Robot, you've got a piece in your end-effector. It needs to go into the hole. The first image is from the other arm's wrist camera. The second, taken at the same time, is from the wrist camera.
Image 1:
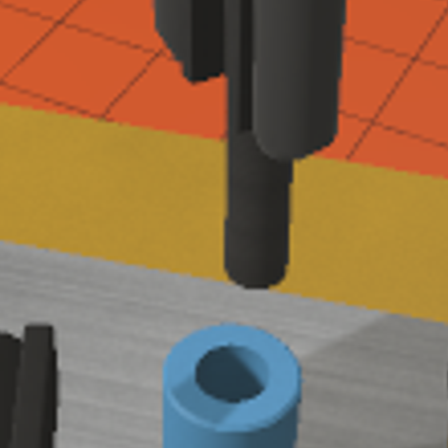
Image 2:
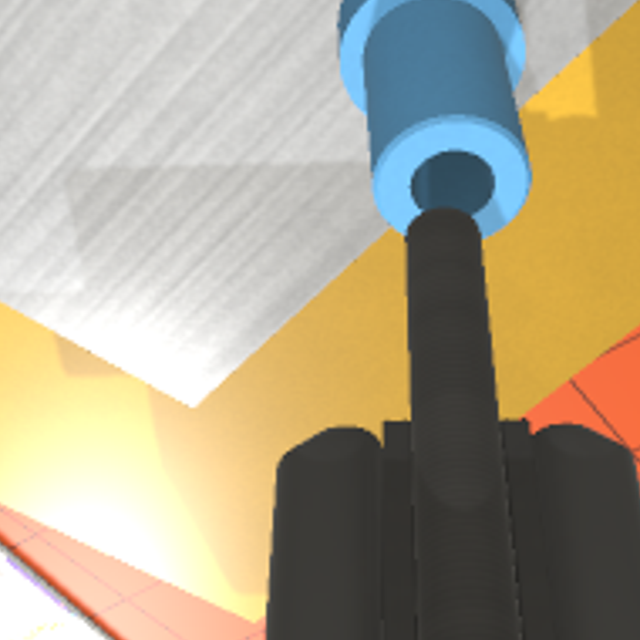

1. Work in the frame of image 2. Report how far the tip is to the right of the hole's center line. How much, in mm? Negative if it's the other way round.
-1.3

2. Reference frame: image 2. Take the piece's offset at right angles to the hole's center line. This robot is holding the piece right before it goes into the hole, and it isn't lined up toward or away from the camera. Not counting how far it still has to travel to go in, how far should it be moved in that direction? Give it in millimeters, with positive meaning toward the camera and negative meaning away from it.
-3.1 mm

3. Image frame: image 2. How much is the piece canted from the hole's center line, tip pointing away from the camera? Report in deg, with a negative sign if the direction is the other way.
0

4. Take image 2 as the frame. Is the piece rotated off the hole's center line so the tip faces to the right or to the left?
right

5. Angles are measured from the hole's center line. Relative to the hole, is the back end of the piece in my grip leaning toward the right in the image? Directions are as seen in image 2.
No
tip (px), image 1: (256, 267)
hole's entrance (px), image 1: (232, 373)
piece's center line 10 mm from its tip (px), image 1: (258, 175)
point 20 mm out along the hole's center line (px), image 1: (240, 206)
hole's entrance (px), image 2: (452, 185)
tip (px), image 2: (443, 237)
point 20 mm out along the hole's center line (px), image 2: (480, 361)
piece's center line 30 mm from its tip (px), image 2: (465, 580)
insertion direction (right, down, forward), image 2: [-0.07, -0.65, 0.76]
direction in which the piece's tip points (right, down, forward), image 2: [-0.02, -0.65, 0.76]
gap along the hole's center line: 10.3 mm
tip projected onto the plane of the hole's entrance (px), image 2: (431, 155)
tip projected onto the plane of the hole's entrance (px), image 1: (251, 348)
